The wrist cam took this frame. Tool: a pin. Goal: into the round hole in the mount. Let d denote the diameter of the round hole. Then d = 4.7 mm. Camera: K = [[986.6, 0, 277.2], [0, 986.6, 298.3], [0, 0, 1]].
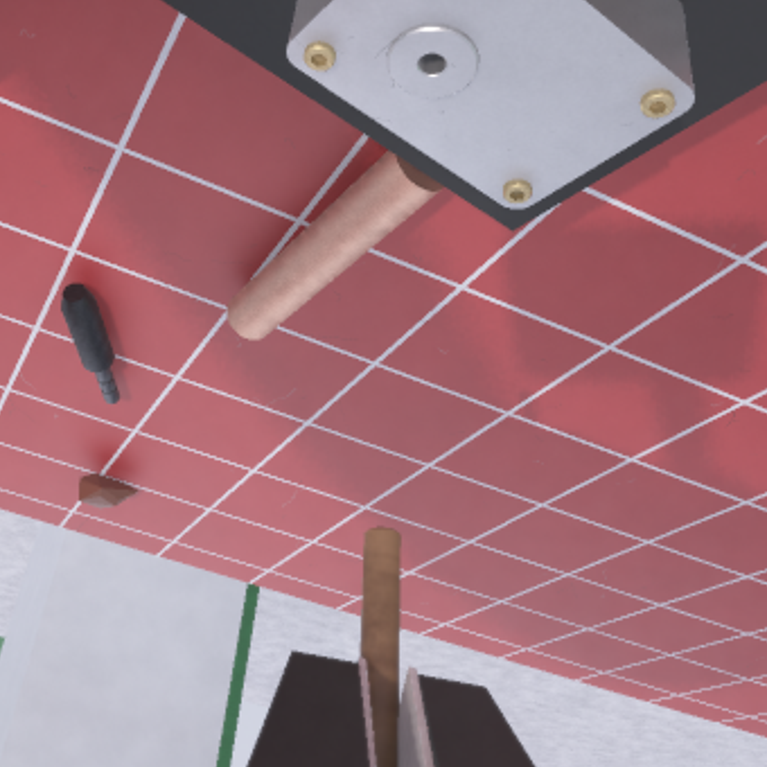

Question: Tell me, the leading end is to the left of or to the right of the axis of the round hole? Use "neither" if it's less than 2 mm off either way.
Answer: neither
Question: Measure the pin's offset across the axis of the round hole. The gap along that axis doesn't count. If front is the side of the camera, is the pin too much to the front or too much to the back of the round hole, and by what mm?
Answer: Too much to the front, 2.5 mm.
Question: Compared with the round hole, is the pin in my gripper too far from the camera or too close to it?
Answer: It's too close to the camera.
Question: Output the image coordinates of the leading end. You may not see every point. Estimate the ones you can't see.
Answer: (382, 533)
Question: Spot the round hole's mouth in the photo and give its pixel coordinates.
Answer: (432, 65)
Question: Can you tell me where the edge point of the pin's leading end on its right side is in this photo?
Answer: (401, 534)
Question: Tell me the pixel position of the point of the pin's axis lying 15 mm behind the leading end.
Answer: (379, 660)
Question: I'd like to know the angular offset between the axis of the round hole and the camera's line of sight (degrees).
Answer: 41.2
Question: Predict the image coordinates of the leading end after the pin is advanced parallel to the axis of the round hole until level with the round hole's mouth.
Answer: (427, 53)
